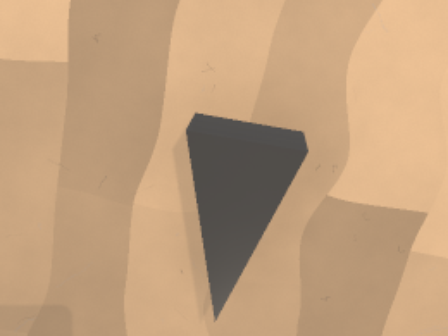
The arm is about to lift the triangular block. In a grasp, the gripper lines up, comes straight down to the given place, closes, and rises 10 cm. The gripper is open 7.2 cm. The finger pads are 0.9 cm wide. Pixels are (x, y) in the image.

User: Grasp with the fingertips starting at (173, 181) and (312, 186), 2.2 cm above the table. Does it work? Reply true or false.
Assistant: true
